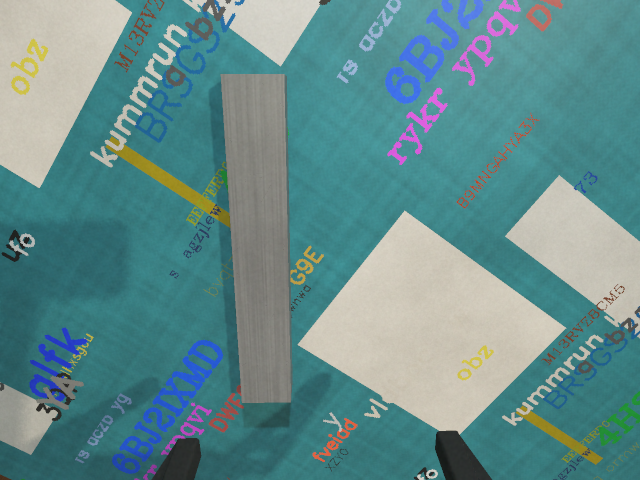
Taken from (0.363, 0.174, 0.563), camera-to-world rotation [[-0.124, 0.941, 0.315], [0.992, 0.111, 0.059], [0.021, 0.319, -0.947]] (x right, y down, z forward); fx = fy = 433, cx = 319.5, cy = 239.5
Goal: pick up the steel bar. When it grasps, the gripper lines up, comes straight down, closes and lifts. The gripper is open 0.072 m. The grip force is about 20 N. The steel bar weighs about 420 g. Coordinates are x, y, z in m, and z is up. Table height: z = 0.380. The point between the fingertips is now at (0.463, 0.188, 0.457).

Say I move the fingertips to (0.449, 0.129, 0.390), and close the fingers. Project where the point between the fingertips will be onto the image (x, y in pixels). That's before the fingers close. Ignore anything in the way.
(184, 289)

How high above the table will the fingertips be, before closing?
0.010 m

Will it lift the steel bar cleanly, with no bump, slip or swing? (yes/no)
no

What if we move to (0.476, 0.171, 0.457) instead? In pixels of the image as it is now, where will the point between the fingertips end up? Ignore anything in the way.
(258, 470)

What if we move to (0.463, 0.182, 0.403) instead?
(302, 346)

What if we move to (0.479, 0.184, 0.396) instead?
(301, 367)

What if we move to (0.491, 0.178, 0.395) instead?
(286, 386)

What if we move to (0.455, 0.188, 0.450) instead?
(321, 407)

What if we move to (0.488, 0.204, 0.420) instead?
(347, 427)

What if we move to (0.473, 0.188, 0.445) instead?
(314, 440)

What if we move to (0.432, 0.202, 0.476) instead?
(389, 405)
